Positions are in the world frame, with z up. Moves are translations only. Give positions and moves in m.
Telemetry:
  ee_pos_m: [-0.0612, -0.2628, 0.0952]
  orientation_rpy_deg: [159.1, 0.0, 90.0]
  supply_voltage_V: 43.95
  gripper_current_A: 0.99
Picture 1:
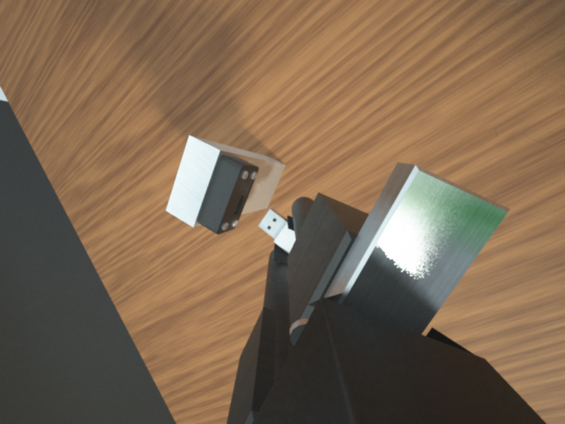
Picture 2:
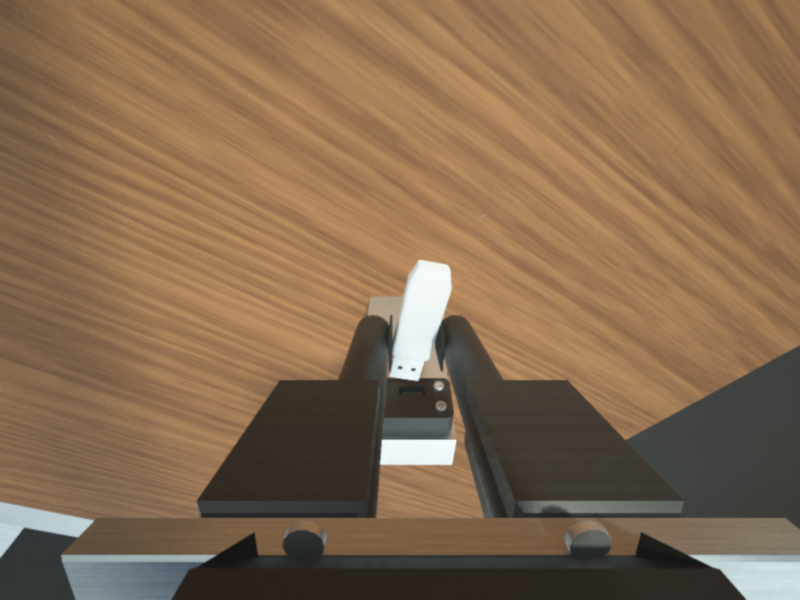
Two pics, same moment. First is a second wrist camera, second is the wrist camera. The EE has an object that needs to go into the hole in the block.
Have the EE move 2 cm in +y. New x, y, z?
[-0.0612, -0.2428, 0.0952]
